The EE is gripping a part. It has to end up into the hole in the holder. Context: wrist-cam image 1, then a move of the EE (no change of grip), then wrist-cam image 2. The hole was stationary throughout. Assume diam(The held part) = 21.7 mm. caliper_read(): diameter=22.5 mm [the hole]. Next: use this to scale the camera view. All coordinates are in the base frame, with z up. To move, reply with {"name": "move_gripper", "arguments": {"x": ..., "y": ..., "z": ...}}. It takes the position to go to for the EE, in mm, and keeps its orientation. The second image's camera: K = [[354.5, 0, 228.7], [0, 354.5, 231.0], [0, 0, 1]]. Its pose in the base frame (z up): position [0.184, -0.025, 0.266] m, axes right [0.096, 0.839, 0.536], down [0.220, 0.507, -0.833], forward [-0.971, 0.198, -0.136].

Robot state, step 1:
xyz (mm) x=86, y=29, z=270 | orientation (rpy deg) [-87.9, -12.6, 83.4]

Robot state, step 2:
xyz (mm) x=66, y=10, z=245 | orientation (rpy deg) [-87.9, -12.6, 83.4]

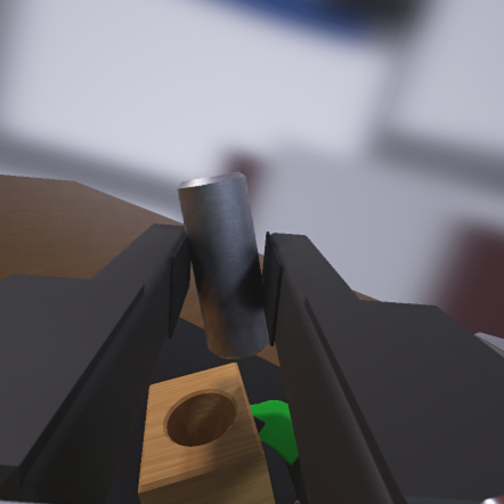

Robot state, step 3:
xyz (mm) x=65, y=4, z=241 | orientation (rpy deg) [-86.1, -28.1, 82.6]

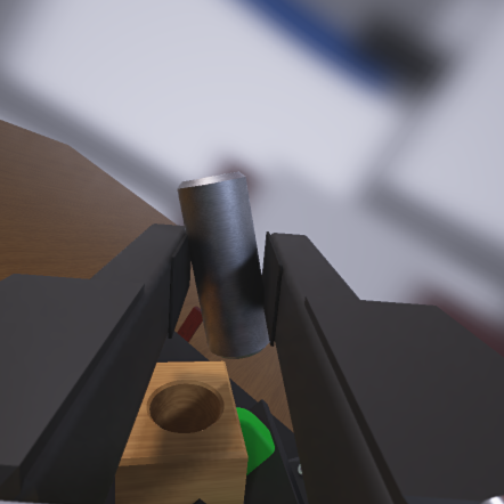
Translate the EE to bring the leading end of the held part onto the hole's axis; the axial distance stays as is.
{"name": "move_gripper", "arguments": {"x": 74, "y": -11, "z": 233}}
